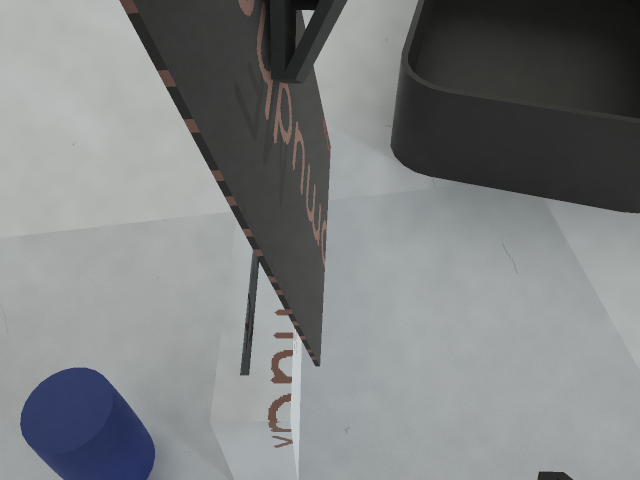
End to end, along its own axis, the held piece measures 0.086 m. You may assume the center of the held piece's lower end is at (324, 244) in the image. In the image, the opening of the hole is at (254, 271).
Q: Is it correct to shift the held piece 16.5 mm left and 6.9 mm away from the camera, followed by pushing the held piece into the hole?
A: Not yet. Swing the held piece's top 10° right and 8° away from the camera, pivoting on its tip. Turn it 3° counterclockwise, as seen from its top. Then make that move, and slide it straight in.
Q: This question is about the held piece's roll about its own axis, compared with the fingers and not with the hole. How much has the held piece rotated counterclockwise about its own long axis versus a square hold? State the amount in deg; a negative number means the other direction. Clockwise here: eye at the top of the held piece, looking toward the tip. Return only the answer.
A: 1
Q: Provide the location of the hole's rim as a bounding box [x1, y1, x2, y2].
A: [240, 191, 265, 373]
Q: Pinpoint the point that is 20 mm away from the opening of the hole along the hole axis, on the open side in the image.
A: (245, 217)
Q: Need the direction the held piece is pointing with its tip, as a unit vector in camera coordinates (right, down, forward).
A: [0.15, 0.50, 0.85]
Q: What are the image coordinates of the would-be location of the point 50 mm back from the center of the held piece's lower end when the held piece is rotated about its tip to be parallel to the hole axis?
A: (324, 33)
